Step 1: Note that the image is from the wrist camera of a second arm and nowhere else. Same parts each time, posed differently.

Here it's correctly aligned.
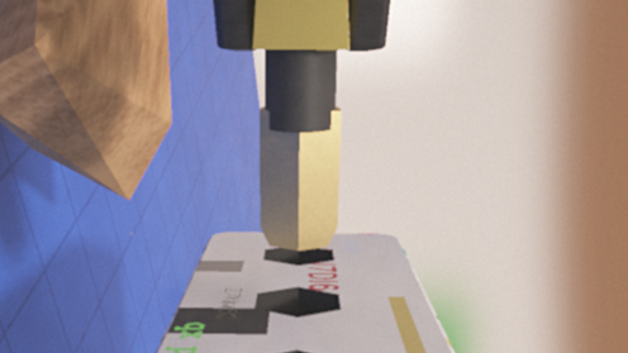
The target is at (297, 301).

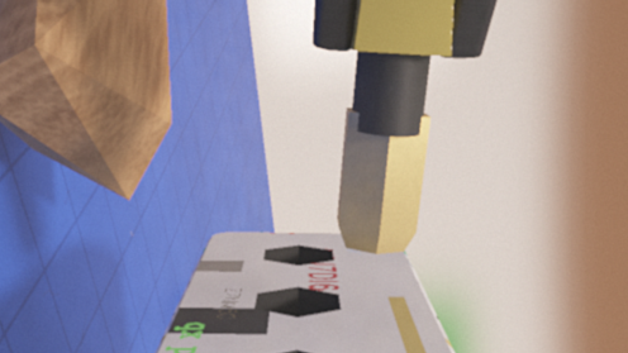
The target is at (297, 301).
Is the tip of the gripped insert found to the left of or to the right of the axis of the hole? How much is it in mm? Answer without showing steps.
13.8 mm right
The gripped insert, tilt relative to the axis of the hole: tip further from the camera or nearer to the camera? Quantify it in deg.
0°
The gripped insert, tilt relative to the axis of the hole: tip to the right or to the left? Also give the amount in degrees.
3° left
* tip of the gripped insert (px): (373, 245)
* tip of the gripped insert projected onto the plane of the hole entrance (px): (370, 302)

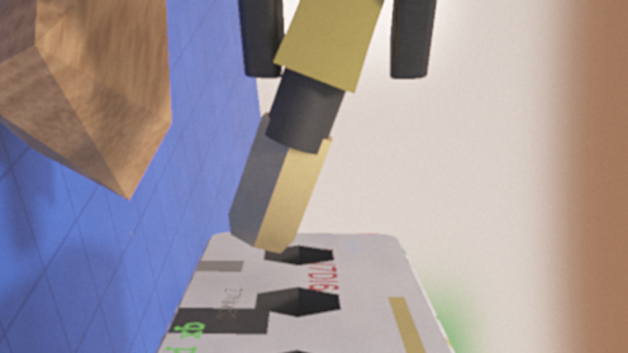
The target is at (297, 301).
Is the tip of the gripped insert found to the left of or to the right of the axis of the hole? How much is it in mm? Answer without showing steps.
8.0 mm left
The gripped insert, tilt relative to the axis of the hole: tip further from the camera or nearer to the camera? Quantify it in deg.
2° further
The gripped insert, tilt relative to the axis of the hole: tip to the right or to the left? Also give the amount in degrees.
20° left
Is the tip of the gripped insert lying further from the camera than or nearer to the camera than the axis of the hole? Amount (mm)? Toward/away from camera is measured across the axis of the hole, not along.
12.5 mm further
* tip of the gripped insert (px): (257, 240)
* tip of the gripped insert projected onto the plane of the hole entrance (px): (257, 281)

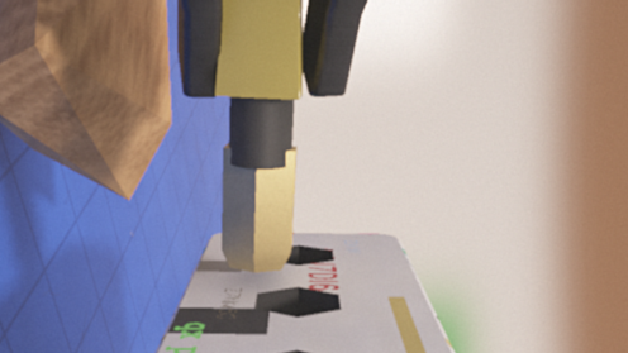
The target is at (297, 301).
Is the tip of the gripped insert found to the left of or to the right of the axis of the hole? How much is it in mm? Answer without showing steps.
8.1 mm left
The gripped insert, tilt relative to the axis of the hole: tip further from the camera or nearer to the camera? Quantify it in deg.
1° nearer
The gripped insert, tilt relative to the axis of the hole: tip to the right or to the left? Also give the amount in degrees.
2° left
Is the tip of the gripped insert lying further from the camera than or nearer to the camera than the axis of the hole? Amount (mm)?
13.7 mm further
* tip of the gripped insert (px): (256, 264)
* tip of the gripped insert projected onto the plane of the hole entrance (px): (257, 280)

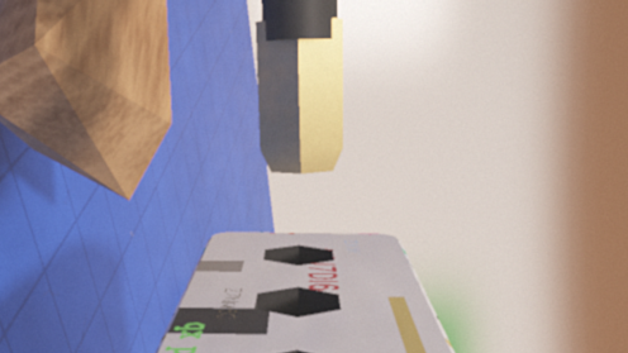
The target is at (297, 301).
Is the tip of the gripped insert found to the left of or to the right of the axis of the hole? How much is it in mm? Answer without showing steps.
0.5 mm right
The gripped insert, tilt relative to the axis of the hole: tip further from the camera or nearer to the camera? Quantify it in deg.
2° nearer
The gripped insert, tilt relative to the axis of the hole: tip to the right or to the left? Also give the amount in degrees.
2° right
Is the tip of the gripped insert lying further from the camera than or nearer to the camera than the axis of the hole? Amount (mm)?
4.4 mm nearer
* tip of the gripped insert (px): (302, 169)
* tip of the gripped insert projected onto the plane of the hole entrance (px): (300, 308)

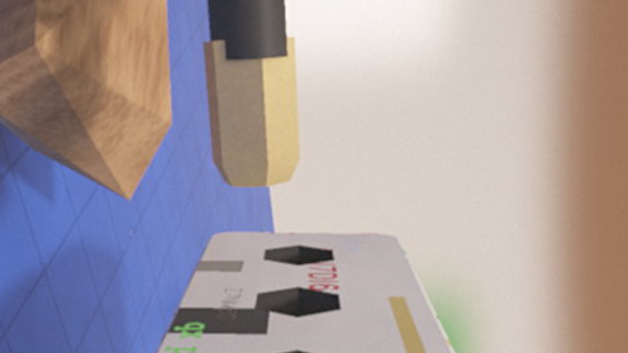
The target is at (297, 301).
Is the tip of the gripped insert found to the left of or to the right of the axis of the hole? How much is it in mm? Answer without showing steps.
7.6 mm left
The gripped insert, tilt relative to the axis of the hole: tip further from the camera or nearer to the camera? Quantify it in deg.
0°
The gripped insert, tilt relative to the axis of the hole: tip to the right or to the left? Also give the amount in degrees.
3° right
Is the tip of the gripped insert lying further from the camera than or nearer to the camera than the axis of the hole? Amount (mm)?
0.7 mm nearer
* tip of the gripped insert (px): (256, 181)
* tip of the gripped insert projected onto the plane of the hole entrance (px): (257, 302)

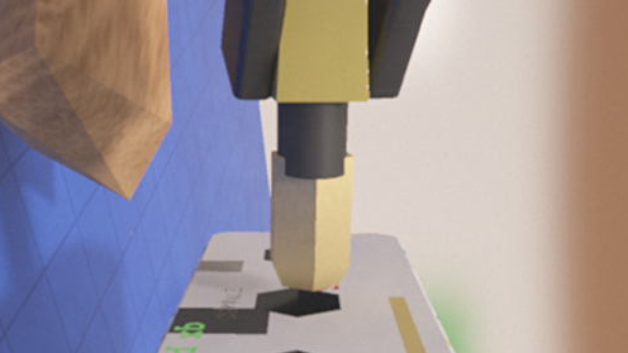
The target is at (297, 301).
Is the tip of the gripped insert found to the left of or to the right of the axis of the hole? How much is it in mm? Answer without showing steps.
2.0 mm right
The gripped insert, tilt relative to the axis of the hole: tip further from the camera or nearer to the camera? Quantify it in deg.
0°
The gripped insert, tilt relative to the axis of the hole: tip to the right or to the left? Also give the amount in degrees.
0°
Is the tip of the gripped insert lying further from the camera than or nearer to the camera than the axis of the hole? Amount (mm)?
0.8 mm further
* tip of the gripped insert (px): (308, 281)
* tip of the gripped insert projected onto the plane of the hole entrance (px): (308, 300)

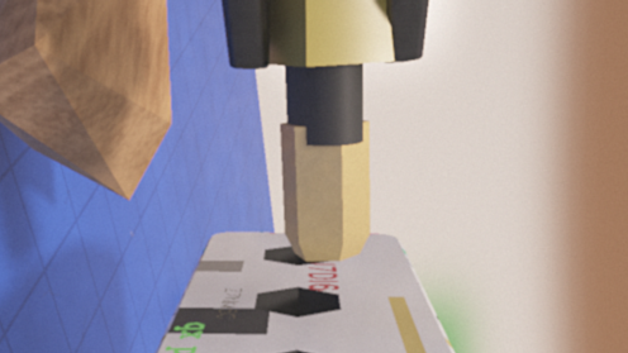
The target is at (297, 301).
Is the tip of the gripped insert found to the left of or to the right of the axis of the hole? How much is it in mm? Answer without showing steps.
5.3 mm right
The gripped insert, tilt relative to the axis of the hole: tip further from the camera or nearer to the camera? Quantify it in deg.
0°
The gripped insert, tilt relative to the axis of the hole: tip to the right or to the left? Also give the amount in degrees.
3° right
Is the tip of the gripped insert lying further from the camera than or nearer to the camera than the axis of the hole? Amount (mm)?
0.7 mm further
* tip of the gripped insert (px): (327, 253)
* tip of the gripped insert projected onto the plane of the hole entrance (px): (325, 300)
